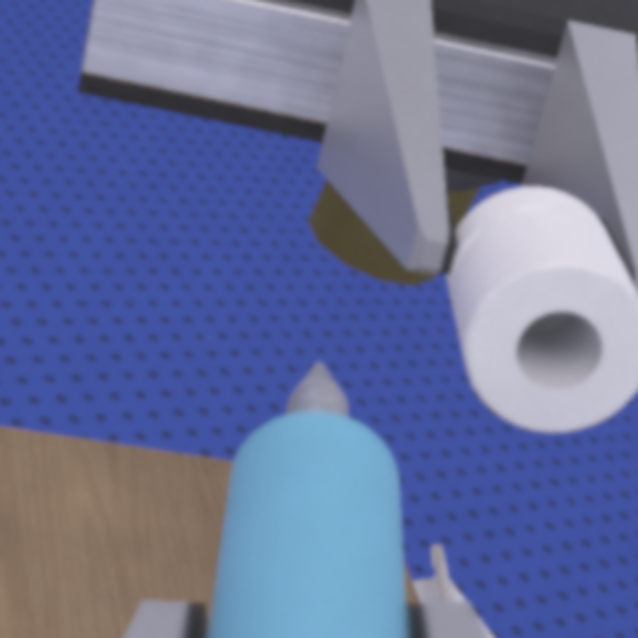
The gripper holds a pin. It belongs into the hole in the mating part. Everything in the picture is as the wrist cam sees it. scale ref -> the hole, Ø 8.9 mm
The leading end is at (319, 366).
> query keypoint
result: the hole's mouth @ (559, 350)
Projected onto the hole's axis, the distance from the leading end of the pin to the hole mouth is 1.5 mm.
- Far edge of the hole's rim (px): (565, 388)
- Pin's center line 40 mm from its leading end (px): (309, 607)
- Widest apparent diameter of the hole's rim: 87 px
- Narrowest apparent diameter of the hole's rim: 77 px
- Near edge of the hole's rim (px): (553, 311)
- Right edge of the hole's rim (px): (602, 343)
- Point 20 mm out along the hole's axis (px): (593, 446)
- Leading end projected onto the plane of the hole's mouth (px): (319, 359)
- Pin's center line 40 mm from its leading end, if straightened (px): (322, 596)
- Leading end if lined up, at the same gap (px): (561, 357)
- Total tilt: 2 degrees
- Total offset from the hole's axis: 24.6 mm
